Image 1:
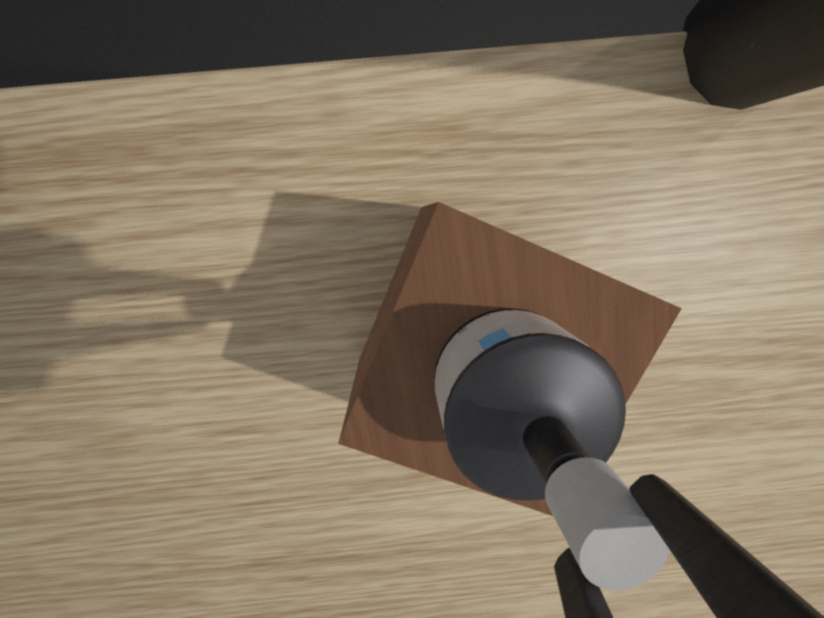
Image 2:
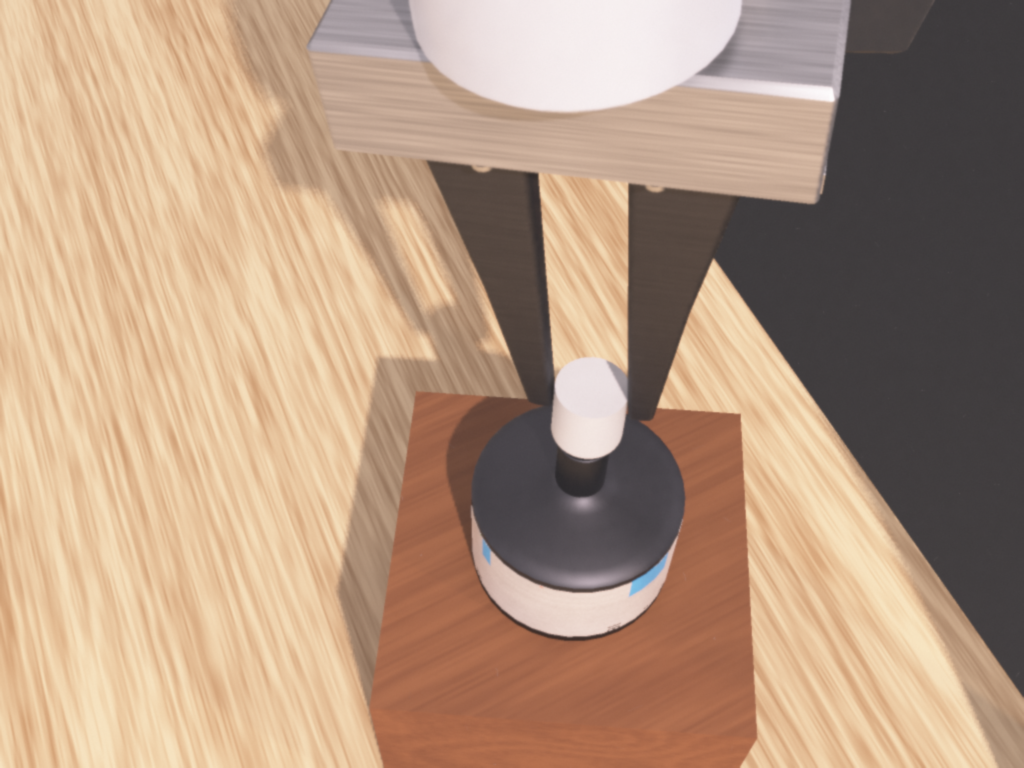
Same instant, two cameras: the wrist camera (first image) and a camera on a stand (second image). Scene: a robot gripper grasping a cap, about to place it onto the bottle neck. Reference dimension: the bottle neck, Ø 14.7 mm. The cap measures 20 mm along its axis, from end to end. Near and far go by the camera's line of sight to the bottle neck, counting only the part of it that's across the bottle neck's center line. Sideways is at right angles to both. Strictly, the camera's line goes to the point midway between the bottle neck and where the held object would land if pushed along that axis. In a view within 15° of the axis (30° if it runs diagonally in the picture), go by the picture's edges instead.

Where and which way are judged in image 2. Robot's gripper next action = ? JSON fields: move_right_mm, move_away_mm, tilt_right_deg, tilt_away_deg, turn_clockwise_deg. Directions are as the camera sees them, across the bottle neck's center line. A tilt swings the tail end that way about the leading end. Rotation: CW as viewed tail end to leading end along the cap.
{"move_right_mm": -0.2, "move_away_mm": -0.1, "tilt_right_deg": 0, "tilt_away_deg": 0, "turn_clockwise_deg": 0}

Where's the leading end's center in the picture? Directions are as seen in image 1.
[581, 489]

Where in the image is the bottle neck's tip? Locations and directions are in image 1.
[571, 476]

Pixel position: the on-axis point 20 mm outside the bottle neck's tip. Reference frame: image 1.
[611, 535]

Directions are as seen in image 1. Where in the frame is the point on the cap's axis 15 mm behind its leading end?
[612, 535]

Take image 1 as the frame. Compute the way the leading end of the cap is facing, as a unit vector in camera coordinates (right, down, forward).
[-0.04, -0.24, 0.97]

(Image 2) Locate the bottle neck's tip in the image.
[584, 439]

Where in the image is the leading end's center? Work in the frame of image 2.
[586, 428]

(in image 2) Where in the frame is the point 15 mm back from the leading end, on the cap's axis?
[591, 397]

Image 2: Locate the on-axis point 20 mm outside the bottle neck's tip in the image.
[590, 398]

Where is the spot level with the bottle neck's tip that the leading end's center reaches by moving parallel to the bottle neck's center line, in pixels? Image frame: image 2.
[585, 439]

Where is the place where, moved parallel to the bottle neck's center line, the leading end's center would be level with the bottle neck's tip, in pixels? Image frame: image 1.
[572, 476]
